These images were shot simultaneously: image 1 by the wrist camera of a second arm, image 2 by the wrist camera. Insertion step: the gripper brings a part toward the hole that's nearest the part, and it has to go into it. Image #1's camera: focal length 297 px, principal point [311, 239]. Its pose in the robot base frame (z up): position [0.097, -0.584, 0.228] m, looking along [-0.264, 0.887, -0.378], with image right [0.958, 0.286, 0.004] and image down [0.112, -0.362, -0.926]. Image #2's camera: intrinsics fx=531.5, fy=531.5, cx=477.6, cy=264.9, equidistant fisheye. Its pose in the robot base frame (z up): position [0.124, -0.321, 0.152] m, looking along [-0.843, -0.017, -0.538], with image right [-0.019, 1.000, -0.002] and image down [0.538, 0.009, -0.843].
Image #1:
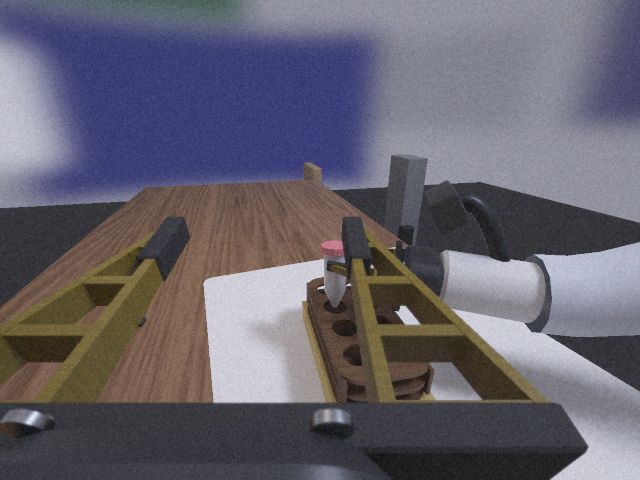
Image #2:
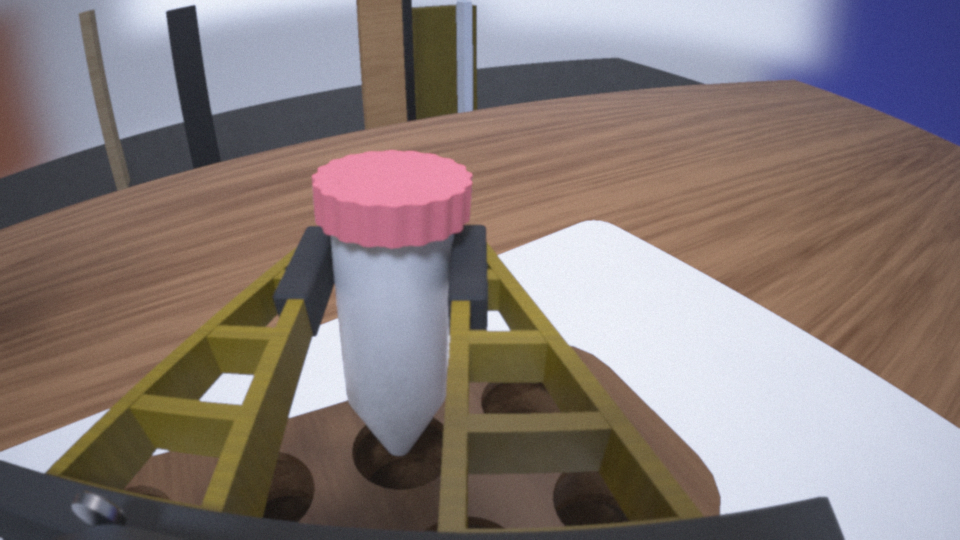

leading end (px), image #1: [334, 306]
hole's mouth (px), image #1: [335, 306]
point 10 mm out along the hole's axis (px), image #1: [335, 297]
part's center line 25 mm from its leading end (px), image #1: [334, 283]
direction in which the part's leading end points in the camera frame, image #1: [0.02, 0.95, 0.30]
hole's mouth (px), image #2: [402, 447]
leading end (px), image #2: [398, 447]
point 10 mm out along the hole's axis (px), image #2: [397, 419]
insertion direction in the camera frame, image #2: [0.00, 0.84, 0.54]
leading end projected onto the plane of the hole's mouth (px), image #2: [398, 448]
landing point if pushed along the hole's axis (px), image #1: [334, 306]
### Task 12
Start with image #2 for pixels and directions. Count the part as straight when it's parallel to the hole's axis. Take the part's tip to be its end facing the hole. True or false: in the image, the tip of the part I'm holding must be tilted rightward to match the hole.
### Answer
True
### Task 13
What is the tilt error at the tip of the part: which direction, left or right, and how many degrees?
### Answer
Left, 4°
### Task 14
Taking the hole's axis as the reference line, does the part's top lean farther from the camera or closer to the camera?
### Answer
farther
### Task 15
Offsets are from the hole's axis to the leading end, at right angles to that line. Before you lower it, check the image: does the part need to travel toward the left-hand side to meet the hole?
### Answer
No
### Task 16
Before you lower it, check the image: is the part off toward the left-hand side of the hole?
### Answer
Yes
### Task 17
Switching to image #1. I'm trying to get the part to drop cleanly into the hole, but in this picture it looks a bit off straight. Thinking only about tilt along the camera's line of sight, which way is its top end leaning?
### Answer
Away from the camera
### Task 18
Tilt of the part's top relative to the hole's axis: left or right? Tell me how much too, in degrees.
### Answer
2° left
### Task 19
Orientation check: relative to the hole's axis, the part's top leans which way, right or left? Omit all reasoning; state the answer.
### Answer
left
